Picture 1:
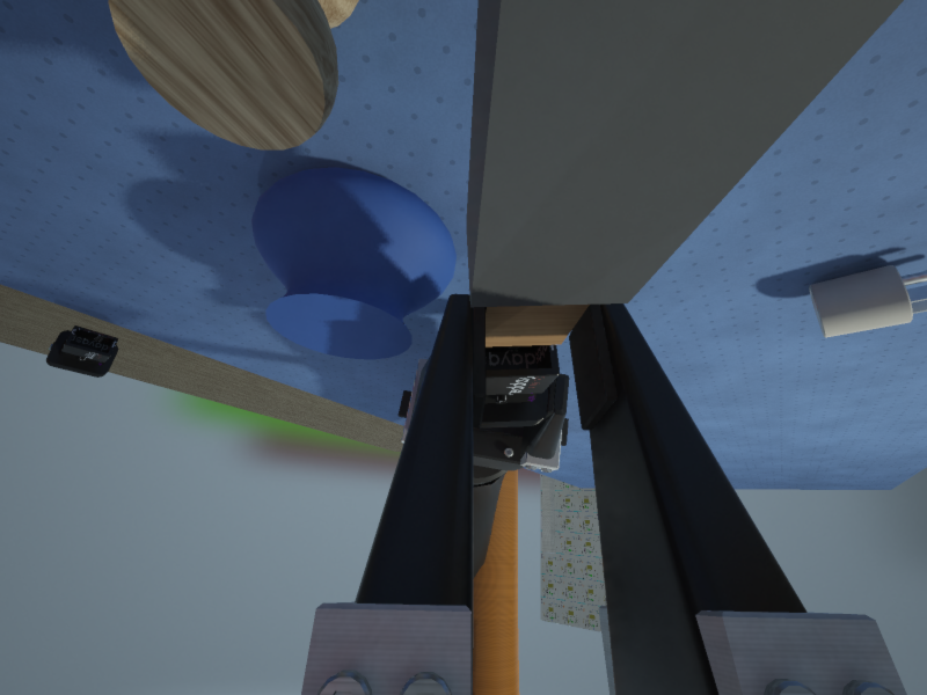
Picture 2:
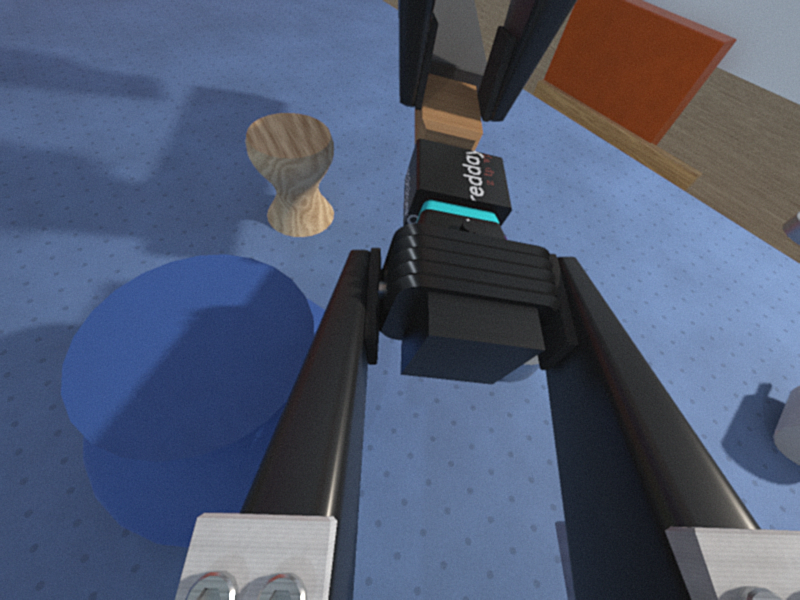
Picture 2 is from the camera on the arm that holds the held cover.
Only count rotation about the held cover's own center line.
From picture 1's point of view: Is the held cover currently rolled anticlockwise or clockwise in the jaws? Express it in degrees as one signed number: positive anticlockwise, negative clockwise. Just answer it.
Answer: 12.1
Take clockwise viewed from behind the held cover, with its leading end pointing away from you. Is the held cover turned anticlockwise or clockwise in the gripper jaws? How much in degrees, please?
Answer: 12.1° clockwise
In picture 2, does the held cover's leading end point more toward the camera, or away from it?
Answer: Away
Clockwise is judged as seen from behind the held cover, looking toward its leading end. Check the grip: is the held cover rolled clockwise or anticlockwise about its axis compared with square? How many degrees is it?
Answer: 12.1° clockwise
